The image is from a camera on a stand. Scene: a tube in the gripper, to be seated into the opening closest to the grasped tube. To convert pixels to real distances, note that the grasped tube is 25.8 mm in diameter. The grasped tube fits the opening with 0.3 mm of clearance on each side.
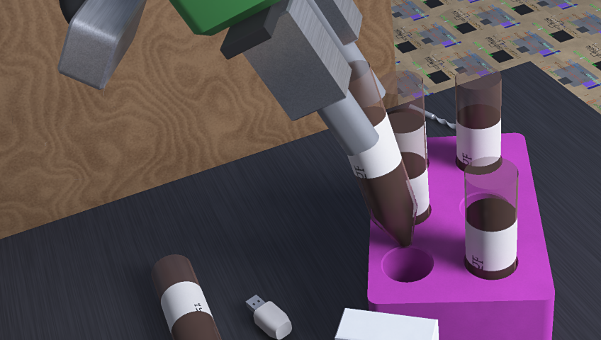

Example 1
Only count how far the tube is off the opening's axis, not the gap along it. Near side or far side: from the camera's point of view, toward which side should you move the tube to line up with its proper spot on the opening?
Near side

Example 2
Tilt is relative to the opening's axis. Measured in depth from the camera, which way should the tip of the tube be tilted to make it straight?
Away from the camera

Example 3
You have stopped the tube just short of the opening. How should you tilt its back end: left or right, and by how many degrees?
Right, 12.5°

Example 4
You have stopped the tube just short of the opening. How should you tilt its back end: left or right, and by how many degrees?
Right, 12.5°

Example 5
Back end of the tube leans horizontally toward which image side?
Left
